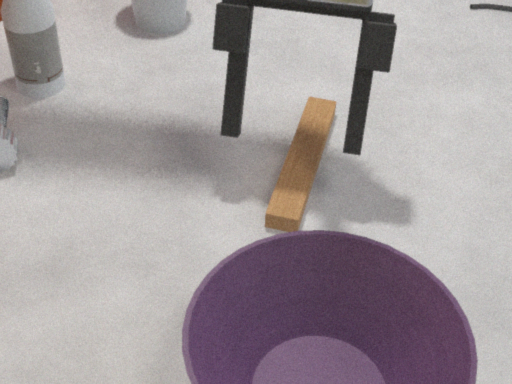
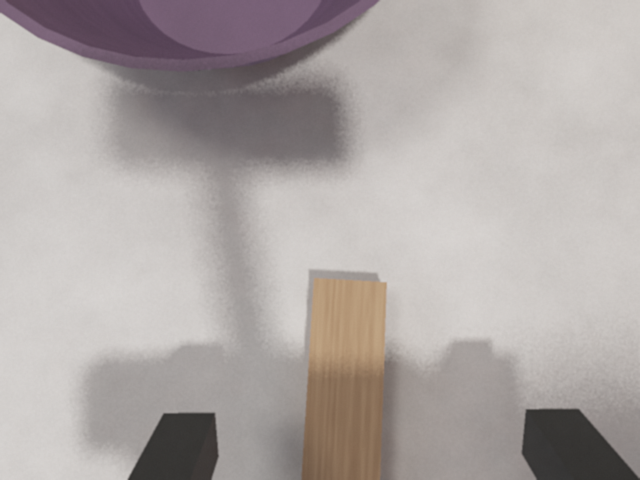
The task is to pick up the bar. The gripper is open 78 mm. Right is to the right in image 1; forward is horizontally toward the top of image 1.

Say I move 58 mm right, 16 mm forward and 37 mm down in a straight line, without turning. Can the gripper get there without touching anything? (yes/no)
no
